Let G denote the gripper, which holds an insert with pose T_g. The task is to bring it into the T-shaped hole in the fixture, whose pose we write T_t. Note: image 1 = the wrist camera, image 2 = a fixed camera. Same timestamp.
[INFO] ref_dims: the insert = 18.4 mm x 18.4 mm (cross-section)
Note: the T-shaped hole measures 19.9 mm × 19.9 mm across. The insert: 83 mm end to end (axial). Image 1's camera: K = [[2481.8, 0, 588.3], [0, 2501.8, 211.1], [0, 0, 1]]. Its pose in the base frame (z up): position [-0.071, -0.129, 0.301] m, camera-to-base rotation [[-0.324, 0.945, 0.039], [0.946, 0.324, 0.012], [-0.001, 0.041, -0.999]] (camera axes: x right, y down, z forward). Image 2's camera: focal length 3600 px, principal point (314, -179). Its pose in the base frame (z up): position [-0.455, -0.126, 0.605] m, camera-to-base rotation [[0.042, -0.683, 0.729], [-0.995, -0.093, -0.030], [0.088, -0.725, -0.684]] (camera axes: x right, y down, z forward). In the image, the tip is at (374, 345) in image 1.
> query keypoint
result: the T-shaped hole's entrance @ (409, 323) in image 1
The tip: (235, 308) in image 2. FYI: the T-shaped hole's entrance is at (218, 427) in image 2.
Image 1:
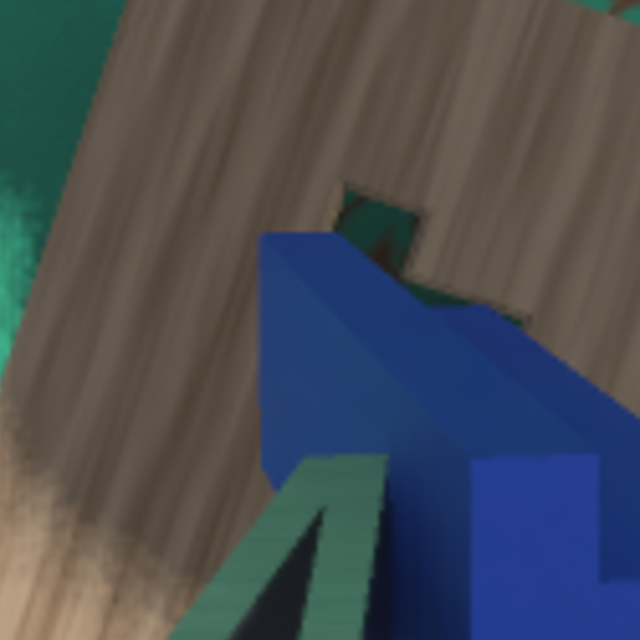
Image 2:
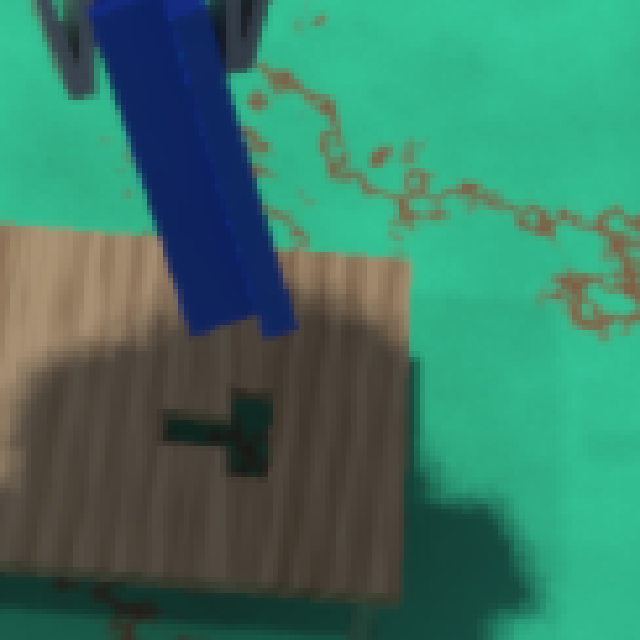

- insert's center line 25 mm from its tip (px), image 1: (432, 406)
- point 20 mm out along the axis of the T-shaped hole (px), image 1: (392, 343)
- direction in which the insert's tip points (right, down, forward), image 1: [-0.25, -0.12, 0.96]
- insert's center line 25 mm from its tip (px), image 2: (208, 218)
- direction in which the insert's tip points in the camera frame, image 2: [0.17, 0.72, 0.67]
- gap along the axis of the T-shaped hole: 36.4 mm
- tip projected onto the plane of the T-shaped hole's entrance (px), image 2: (221, 433)
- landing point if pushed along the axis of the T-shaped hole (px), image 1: (408, 309)
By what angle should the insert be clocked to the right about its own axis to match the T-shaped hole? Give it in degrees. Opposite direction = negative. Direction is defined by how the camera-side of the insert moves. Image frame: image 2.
-19
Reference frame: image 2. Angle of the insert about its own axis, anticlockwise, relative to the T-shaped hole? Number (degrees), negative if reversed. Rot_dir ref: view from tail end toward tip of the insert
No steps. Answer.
19
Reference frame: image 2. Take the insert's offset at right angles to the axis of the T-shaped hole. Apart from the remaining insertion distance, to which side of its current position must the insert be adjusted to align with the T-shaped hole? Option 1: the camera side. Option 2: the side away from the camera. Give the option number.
2
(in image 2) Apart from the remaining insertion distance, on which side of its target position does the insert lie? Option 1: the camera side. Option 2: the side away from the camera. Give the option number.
1
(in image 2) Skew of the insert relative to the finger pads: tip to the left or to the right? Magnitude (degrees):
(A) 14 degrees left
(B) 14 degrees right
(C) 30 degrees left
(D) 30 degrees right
B
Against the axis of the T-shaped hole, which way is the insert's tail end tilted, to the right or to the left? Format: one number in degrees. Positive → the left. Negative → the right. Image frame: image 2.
15
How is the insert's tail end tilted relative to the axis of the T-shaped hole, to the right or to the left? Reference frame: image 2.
left
